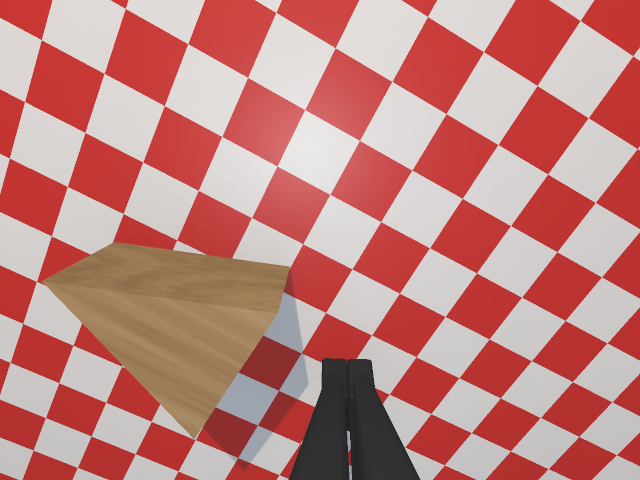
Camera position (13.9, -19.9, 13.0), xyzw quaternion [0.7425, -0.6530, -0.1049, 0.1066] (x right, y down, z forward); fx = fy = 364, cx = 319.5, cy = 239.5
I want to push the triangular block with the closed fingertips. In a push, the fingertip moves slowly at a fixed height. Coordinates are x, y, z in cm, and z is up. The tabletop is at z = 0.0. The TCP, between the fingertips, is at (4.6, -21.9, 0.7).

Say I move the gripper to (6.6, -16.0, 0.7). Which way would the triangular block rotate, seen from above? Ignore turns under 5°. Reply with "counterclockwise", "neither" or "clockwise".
clockwise

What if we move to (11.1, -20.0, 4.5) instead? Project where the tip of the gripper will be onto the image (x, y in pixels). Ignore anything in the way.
(315, 245)
